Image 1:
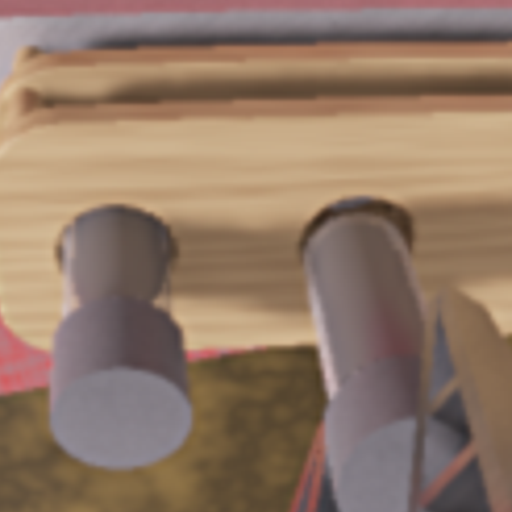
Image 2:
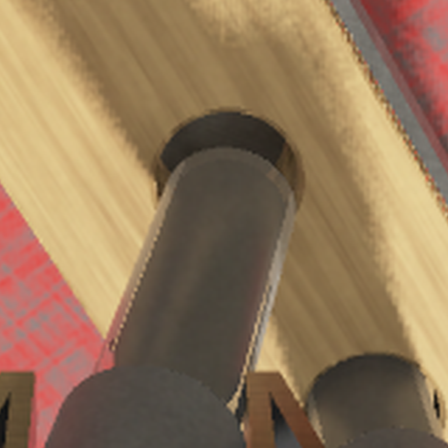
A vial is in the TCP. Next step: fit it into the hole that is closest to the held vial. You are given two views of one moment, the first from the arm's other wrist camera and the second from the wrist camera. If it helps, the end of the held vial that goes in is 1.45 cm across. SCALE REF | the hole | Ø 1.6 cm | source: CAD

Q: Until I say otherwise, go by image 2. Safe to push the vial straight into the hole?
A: Not yet. Tilt the vial's rear end 13° to the right and 8° nearer to the camera, pivoting on its tip. Move the vial 1.1 mm nearer to the camera. Then guide it straight in.
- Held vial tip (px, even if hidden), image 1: [355, 258]
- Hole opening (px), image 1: [358, 244]
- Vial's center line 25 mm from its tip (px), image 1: [378, 342]
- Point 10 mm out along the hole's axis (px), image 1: [369, 290]
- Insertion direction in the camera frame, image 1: [-0.16, -0.63, 0.76]
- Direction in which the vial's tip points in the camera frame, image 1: [-0.14, -0.41, 0.90]
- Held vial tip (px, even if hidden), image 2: [231, 201]
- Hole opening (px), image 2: [227, 182]
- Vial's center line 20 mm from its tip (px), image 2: [198, 299]
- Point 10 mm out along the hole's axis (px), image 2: [231, 214]
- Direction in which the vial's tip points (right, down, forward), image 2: [0.20, -0.51, 0.84]
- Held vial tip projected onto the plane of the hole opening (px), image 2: [229, 191]
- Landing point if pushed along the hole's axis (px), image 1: [351, 242]
